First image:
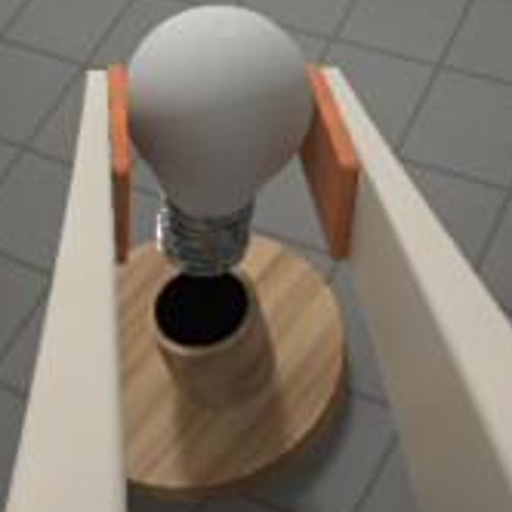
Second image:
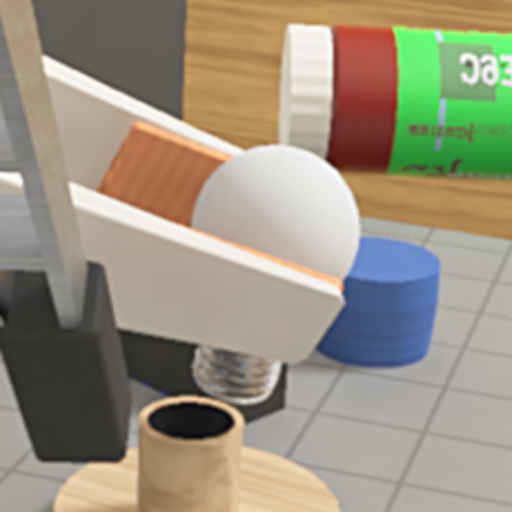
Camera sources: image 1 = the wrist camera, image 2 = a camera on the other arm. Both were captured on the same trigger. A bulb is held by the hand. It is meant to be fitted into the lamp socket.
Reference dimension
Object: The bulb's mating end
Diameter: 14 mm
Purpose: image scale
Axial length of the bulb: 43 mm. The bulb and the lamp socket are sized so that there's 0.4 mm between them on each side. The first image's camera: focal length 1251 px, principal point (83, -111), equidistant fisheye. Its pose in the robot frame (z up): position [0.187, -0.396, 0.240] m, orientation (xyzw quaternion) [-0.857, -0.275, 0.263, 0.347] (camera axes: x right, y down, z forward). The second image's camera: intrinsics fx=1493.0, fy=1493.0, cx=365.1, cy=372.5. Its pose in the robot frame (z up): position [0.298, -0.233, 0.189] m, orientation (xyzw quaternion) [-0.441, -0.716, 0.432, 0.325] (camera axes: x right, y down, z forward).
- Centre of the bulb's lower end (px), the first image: (203, 243)
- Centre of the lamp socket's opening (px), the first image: (201, 306)
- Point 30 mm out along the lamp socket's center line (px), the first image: (159, 198)
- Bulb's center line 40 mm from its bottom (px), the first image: (222, 43)
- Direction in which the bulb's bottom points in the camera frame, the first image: [0.00, 0.83, 0.55]
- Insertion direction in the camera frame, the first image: [0.26, 0.74, 0.62]
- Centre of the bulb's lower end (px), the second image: (232, 379)
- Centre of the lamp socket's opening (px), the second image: (191, 420)
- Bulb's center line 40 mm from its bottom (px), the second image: (291, 175)
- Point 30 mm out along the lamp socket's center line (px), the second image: (198, 252)
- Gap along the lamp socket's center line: 8 mm
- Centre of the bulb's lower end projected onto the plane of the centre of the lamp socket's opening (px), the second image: (230, 423)
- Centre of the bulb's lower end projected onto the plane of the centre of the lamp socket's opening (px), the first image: (213, 270)
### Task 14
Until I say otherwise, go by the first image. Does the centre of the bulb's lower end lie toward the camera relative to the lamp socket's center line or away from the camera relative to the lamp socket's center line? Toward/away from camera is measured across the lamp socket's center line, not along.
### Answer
Away
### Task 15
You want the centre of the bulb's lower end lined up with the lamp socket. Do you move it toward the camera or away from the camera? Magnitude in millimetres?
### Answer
Toward, 5 mm
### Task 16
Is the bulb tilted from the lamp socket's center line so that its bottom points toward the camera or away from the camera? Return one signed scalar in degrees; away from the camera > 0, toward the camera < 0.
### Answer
-3
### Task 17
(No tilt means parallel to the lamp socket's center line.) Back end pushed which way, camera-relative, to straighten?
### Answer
Toward the camera.
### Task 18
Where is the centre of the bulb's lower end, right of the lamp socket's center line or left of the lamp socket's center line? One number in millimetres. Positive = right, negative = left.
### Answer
+4
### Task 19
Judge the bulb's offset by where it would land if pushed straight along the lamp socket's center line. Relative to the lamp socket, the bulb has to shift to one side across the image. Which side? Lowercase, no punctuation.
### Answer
left
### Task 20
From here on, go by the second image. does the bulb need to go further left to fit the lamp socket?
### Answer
yes
